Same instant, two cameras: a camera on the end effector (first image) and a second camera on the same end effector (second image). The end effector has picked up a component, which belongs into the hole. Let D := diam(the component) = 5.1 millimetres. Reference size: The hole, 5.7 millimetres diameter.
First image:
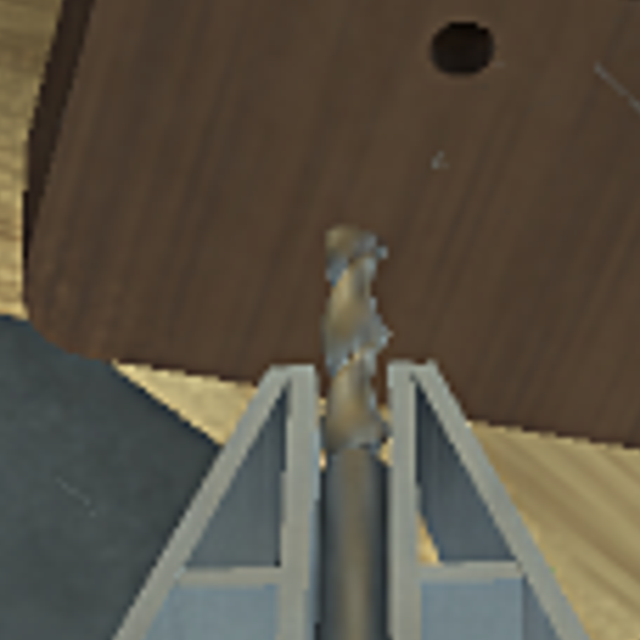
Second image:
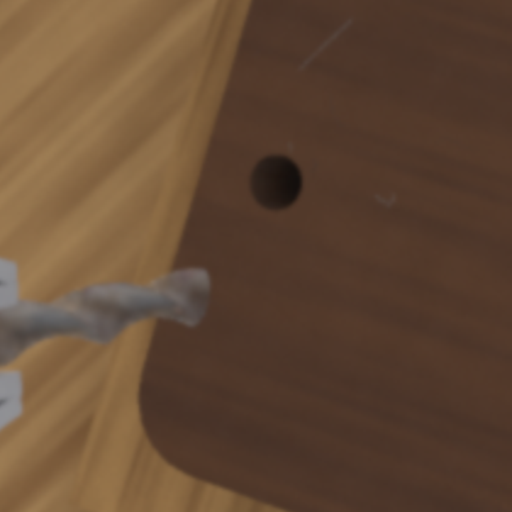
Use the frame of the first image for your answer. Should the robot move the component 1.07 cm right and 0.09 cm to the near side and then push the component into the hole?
No. Tilt the component's tail end 3° right and 9° to the far side, pivoting on its leading end. Then make that move, and push it straight in.
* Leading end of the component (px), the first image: (356, 240)
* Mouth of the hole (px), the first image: (462, 49)
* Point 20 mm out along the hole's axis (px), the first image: (487, 197)
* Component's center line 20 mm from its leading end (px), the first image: (355, 384)
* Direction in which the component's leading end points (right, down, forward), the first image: [-0.01, -0.59, 0.81]
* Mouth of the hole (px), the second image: (275, 182)
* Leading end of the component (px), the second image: (198, 295)
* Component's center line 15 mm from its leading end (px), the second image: (94, 315)
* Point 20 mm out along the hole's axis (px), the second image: (187, 178)
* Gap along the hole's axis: 2.19 cm
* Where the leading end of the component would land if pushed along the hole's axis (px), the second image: (294, 287)
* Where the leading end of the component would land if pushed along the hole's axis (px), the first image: (337, 75)
